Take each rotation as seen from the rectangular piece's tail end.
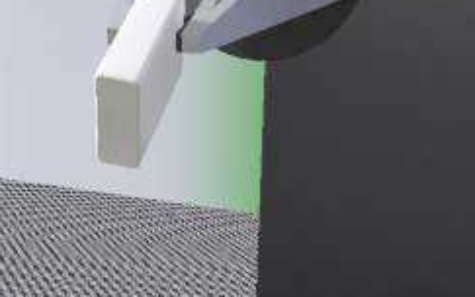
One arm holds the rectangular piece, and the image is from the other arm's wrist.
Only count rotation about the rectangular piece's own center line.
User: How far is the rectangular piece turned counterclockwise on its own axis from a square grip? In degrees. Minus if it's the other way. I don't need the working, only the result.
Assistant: 7.9
